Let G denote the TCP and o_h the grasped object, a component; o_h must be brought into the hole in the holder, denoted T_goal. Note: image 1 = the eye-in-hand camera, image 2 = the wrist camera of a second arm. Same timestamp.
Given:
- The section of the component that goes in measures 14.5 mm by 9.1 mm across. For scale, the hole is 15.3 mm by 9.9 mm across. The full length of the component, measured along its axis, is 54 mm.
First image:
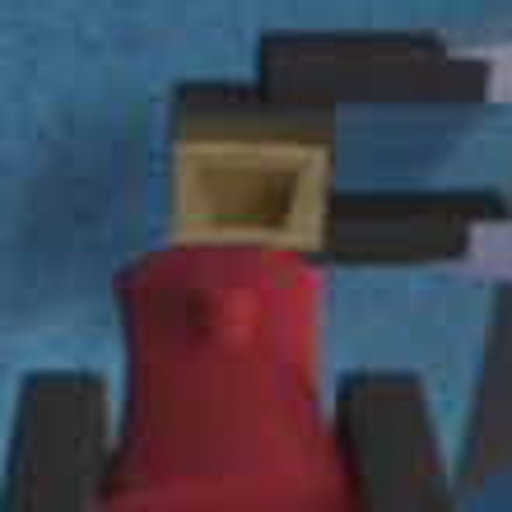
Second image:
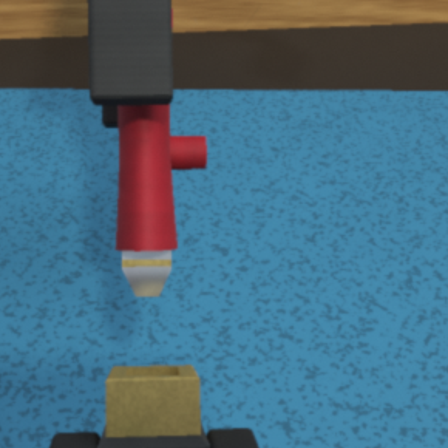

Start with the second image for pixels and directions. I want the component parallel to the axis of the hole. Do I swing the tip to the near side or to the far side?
near side
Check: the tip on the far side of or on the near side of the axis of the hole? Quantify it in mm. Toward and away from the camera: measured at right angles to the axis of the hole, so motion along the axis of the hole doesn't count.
far side, 3.9 mm
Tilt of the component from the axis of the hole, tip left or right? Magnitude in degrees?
0°
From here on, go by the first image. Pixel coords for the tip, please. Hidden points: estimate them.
[215, 250]
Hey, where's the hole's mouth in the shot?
[247, 198]
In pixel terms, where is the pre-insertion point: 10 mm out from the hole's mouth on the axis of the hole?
[245, 231]
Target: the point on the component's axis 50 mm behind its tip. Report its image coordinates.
[225, 496]
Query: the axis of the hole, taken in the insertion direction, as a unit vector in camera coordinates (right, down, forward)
[0.08, -0.54, 0.84]
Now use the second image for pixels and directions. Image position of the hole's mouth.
[152, 371]
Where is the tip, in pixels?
[147, 294]
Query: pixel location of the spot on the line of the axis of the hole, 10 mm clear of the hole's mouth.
[151, 317]
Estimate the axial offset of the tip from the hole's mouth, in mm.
14.2 mm
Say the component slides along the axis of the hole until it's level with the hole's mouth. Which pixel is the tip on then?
[148, 369]
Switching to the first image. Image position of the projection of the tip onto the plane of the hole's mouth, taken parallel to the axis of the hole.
[220, 202]
